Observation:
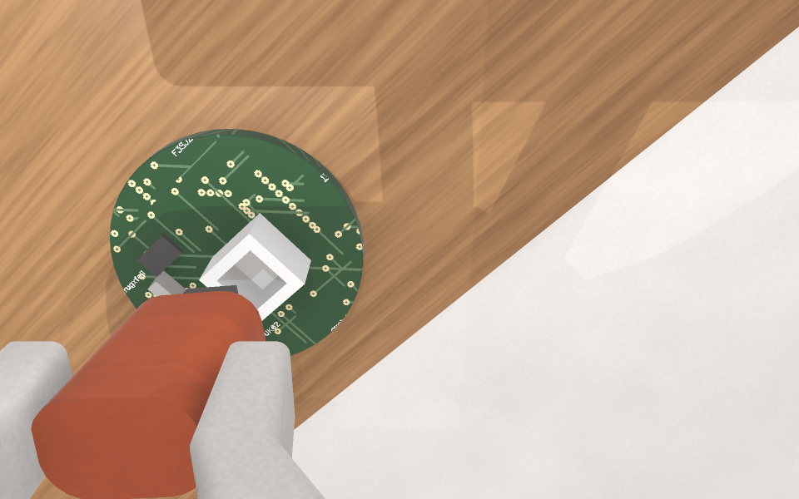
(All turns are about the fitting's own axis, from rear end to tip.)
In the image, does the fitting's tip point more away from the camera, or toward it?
away
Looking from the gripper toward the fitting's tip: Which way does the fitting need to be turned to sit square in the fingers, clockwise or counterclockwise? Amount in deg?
clockwise, 6°
